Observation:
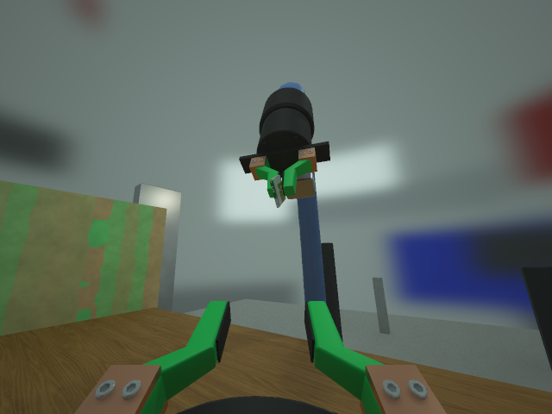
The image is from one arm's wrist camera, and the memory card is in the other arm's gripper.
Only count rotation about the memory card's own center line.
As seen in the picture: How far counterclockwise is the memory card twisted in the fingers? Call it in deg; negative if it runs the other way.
6
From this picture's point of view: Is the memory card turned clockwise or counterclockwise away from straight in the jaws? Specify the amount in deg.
Counterclockwise, 6°
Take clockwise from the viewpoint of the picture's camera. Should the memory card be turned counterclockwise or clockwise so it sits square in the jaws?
Clockwise
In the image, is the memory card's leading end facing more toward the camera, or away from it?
Toward
